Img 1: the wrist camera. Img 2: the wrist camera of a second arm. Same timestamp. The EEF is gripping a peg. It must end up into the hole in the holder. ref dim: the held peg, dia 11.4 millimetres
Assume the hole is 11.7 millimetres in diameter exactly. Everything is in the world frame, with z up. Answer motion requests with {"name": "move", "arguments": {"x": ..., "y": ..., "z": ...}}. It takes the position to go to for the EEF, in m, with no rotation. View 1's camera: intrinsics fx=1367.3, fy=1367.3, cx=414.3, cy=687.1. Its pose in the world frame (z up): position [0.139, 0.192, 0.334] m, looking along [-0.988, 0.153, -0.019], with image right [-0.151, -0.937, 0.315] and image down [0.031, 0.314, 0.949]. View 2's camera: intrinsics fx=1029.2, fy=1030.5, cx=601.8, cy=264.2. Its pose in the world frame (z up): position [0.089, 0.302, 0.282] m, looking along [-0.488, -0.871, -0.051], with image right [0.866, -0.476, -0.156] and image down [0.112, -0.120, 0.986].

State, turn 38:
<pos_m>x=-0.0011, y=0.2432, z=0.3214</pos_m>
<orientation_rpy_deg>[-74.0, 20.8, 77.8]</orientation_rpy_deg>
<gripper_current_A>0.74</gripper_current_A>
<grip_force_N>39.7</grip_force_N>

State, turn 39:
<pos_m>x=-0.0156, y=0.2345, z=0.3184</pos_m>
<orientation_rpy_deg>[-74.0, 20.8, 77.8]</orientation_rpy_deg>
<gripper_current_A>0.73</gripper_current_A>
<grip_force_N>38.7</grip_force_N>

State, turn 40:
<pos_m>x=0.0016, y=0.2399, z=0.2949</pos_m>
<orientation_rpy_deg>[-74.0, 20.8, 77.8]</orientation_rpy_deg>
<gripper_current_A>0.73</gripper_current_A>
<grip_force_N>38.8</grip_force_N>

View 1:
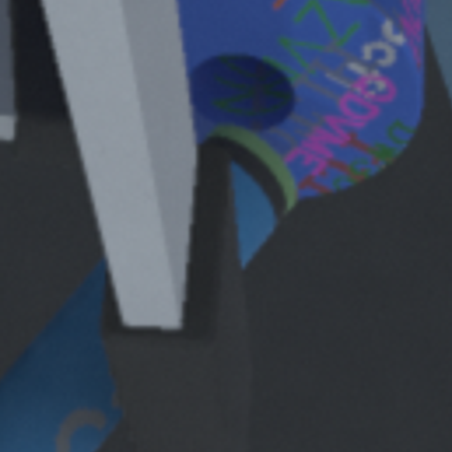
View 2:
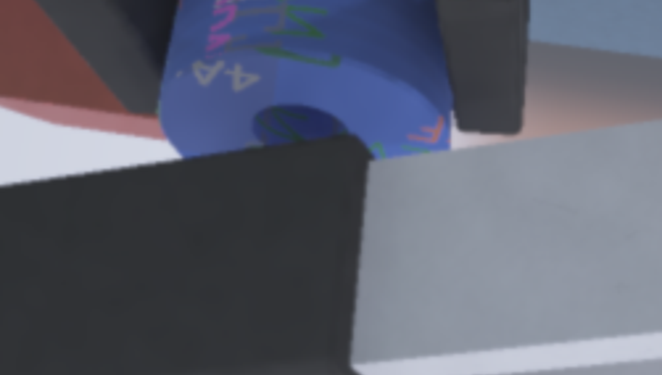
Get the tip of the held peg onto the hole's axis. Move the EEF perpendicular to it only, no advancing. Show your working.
Now at x=0.0016, y=0.2399, z=0.2949
Move by x=0.0038, y=0.0002, z=-0.0015
x: 0.0016 + 0.0038 = 0.0054
y: 0.2399 + 0.0002 = 0.2401
z: 0.2949 - 0.0015 = 0.2934
So: {"name": "move", "arguments": {"x": 0.0054, "y": 0.2401, "z": 0.2934}}
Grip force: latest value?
38.8 N
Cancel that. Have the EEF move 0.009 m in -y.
{"name": "move", "arguments": {"x": 0.0016, "y": 0.2309, "z": 0.2949}}
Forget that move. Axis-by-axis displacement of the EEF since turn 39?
x=0.0172, y=0.0054, z=-0.0235
